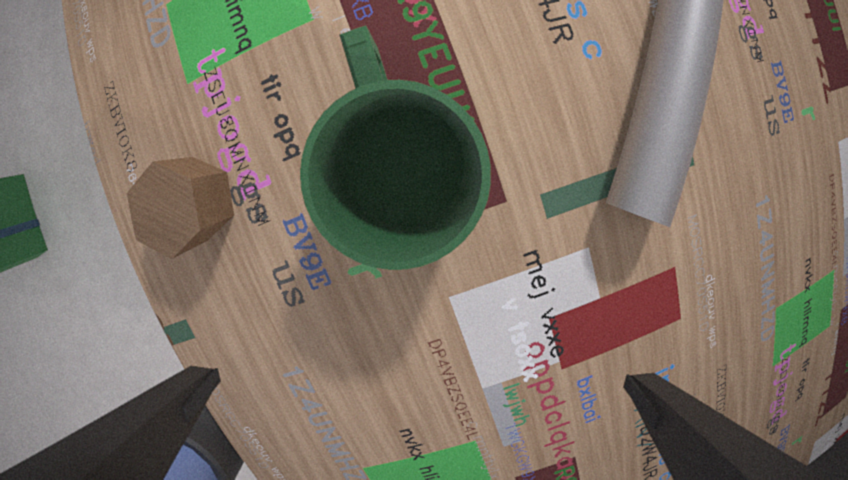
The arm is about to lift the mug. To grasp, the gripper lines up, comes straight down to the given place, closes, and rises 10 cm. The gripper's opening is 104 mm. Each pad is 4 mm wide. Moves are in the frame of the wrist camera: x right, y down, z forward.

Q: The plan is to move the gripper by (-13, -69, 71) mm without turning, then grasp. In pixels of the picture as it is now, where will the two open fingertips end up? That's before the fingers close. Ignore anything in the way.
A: (269, 159) and (516, 160)

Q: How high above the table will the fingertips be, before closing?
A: 69 mm

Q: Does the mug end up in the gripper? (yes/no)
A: yes

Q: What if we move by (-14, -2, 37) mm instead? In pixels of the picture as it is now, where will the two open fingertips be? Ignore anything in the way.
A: (233, 334) and (536, 343)

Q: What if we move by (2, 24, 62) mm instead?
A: (299, 384) and (555, 387)

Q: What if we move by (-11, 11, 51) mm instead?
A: (258, 358) and (534, 366)

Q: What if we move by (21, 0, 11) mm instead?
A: (306, 368) and (667, 362)

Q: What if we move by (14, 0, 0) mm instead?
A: (268, 379) and (667, 374)

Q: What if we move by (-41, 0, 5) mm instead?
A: (117, 353) and (466, 385)

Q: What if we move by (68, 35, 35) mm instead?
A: (468, 444) and (716, 414)

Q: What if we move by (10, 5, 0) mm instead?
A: (255, 397) and (653, 394)
